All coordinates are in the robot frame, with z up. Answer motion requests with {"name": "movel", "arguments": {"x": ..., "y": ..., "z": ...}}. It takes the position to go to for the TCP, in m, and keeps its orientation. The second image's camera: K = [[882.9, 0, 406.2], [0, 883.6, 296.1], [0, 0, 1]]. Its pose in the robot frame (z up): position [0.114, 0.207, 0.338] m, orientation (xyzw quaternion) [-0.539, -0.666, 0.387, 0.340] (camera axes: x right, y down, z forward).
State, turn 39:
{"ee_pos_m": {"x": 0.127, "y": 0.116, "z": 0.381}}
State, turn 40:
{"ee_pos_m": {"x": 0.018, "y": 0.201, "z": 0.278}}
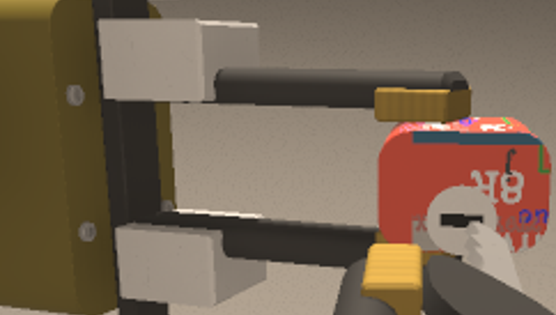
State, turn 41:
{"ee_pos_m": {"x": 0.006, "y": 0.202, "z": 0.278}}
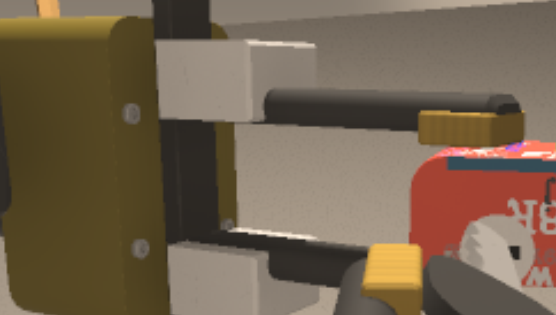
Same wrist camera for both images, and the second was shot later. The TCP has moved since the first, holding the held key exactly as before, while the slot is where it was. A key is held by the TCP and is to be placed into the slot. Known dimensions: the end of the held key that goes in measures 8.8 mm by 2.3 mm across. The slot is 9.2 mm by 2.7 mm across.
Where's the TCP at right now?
{"x": 0.006, "y": 0.202, "z": 0.278}

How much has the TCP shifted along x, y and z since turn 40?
{"x": -0.012, "y": 0.001, "z": 0.000}
